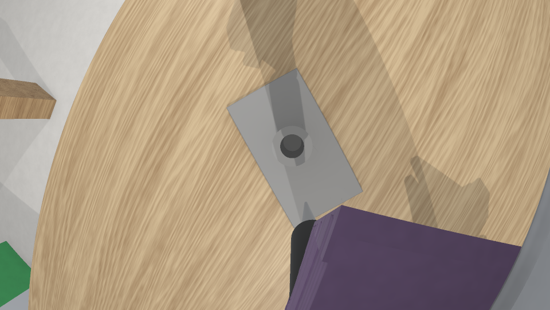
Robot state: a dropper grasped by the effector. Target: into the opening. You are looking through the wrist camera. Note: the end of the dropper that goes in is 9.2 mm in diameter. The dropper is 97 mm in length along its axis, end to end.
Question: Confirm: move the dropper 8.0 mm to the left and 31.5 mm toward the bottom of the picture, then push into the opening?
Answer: Not yet. That move goes the wrong way. Move the dropper 8.0 mm to the left and 31.5 mm toward the top of the picture. Then push it straight in.

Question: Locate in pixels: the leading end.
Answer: (305, 203)

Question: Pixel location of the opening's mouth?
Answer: (292, 146)

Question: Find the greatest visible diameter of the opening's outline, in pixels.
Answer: 24 px

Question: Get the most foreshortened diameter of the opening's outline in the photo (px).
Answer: 24 px

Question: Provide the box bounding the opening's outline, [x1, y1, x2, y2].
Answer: [280, 134, 304, 158]

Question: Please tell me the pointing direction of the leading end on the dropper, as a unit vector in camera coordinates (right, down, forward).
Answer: [0.05, -0.10, 0.99]

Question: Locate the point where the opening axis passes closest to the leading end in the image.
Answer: (292, 147)

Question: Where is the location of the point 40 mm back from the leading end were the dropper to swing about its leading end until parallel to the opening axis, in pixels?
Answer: (309, 227)

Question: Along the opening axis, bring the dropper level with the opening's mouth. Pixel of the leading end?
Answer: (305, 200)
